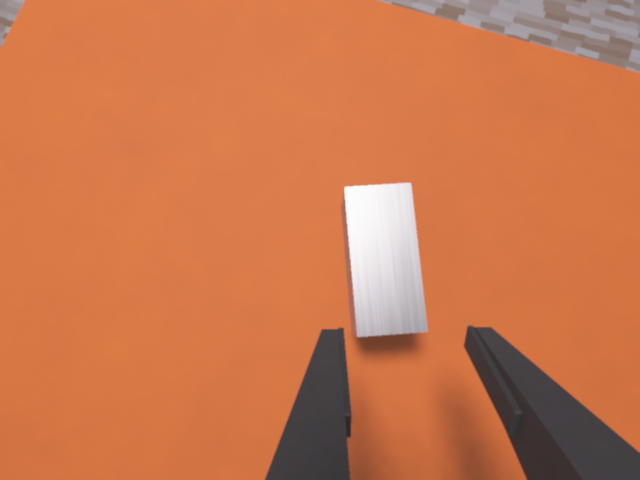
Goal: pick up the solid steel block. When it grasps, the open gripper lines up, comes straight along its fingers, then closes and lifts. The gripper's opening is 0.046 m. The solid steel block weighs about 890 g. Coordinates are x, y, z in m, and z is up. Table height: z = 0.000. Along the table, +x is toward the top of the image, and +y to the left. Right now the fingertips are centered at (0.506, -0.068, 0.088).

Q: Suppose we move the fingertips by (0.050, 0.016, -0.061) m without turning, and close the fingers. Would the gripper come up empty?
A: Yes.

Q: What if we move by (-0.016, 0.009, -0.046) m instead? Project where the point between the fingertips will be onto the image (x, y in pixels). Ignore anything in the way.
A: (367, 361)

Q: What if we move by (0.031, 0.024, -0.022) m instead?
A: (336, 261)

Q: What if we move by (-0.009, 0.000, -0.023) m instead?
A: (393, 353)

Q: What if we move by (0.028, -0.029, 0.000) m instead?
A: (476, 263)
